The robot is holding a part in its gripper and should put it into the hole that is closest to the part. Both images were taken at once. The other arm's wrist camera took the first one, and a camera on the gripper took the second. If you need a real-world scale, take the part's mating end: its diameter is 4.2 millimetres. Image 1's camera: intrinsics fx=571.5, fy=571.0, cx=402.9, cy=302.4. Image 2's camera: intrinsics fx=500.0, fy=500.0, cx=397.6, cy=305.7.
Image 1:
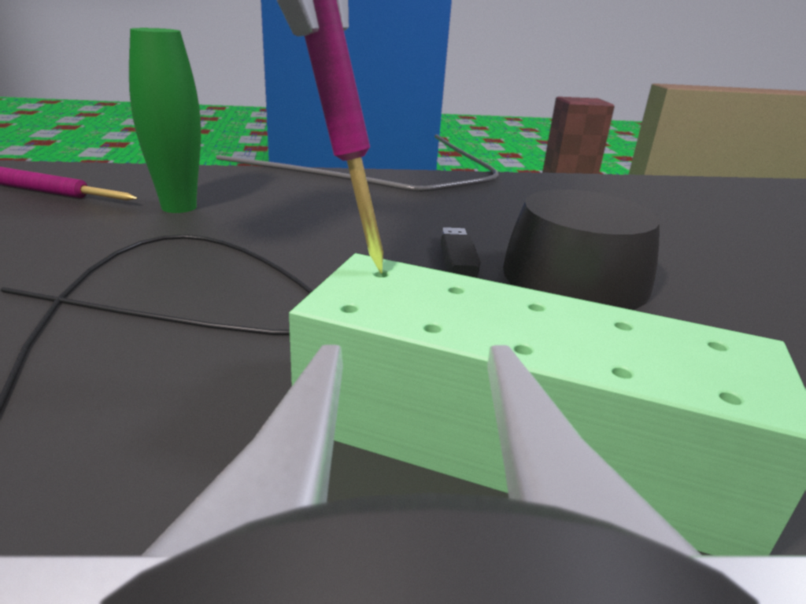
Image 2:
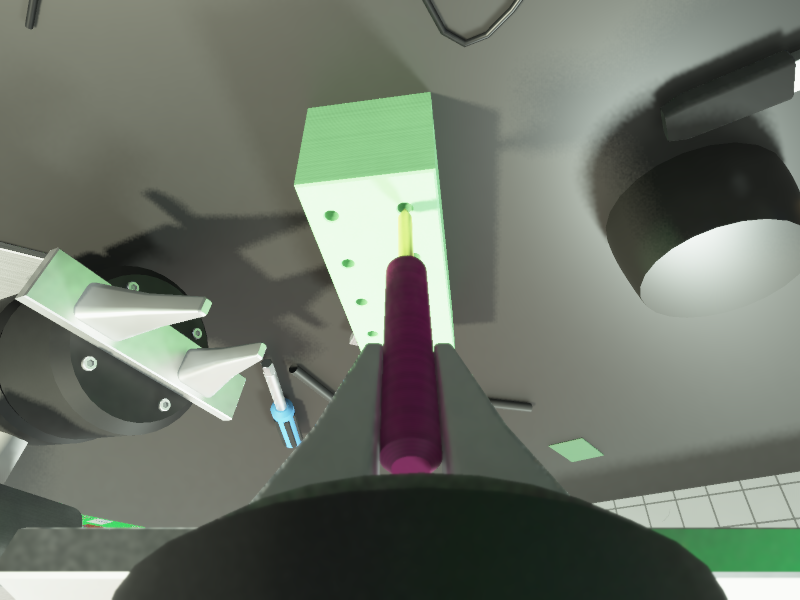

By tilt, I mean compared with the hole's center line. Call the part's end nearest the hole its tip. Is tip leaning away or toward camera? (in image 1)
toward
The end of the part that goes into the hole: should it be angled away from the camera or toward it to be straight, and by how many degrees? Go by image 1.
Away from the camera, 9°
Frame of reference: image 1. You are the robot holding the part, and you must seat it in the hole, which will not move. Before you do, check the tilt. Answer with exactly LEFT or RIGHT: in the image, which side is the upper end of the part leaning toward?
LEFT
